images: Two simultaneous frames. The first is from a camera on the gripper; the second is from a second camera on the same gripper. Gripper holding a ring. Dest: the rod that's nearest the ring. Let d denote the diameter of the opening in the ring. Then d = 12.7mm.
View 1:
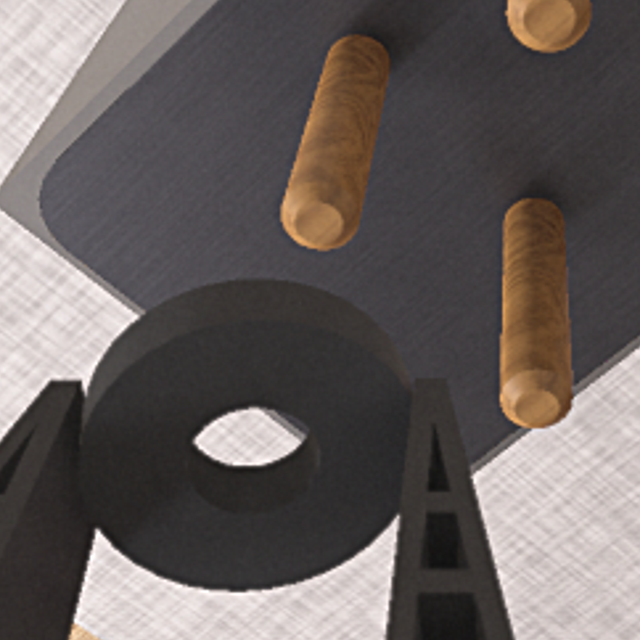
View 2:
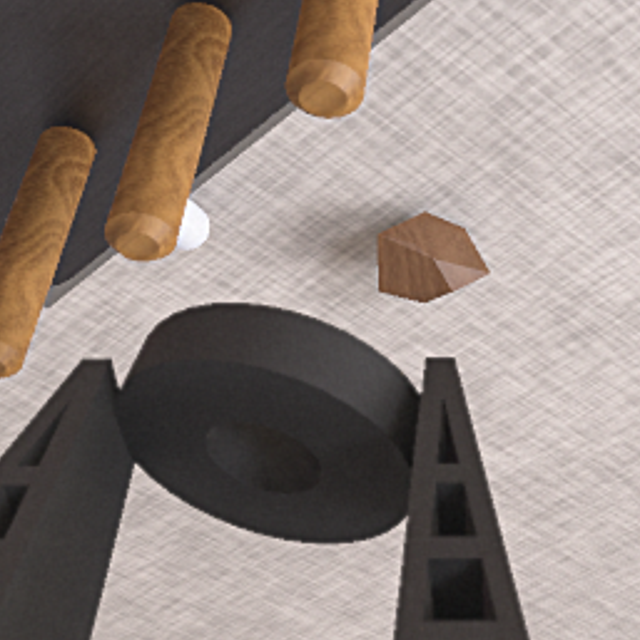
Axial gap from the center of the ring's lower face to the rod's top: 45.5 mm
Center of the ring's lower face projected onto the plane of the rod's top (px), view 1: [309, 199]
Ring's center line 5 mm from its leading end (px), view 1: [253, 446]
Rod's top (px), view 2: [323, 99]
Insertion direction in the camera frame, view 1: [-0.01, -0.47, 0.88]
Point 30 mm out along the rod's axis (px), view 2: [293, 270]
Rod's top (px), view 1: [318, 223]

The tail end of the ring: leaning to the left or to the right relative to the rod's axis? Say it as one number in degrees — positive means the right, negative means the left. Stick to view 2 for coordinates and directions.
-11
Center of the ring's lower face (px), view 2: [287, 400]
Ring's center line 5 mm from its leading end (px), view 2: [271, 438]

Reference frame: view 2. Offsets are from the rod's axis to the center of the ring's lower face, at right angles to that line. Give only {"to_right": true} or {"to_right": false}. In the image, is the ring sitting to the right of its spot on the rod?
{"to_right": true}

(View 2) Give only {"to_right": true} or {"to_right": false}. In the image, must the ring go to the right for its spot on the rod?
{"to_right": false}
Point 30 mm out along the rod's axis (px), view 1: [285, 356]
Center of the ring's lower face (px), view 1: [251, 415]

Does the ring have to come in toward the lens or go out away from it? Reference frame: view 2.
in

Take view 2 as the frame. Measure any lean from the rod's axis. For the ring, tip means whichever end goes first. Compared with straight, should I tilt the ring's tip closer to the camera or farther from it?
Farther from the camera.

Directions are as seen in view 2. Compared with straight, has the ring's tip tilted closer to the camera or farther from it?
Closer to the camera.
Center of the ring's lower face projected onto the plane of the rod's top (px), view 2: [333, 120]
